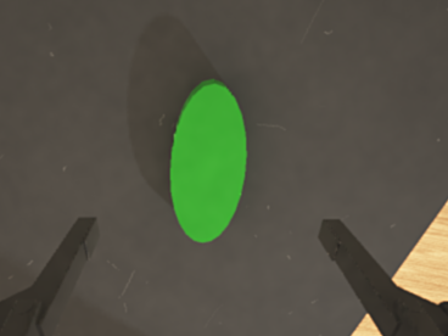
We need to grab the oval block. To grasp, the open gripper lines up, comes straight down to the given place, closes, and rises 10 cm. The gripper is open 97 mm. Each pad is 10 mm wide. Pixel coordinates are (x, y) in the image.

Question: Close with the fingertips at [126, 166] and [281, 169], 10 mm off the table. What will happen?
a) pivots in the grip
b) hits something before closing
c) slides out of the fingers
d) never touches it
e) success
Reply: e
